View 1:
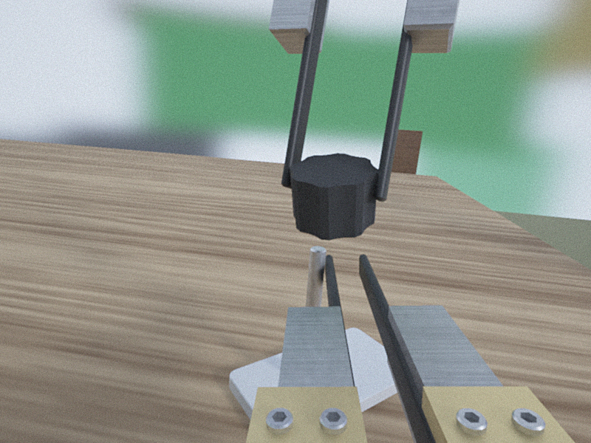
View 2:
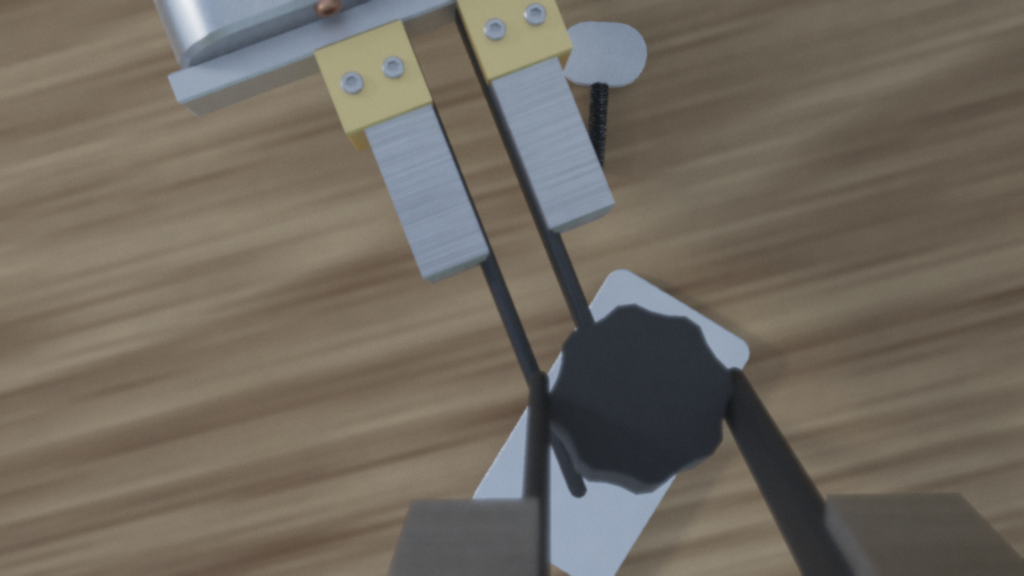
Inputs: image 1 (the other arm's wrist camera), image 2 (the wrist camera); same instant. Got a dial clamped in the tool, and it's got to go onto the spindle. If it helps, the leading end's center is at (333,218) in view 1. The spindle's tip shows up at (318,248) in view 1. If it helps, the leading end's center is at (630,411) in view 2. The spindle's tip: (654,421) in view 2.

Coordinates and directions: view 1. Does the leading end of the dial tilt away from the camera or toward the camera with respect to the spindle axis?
Away
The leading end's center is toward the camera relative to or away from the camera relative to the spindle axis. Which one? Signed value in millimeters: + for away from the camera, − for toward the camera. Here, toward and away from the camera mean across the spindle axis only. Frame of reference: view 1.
-4.9
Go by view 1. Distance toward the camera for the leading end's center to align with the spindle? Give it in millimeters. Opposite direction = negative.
-4.9
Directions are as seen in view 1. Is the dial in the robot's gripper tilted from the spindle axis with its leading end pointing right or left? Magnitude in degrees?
Right, 5°
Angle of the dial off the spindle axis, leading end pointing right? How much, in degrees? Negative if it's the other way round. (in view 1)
5
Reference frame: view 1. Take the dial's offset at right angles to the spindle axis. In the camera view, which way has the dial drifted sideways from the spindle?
To the right
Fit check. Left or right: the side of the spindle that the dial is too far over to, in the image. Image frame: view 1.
Right
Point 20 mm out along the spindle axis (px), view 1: (323,193)
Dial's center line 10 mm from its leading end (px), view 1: (333,191)
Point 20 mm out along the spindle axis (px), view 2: (668,439)
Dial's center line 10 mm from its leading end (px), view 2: (636,401)
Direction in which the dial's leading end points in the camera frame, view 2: [0.04, 0.30, 0.95]
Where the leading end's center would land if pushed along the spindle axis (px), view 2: (624,402)
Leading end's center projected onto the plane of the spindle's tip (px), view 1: (329,254)
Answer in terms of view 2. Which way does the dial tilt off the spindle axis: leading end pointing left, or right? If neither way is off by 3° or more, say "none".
none
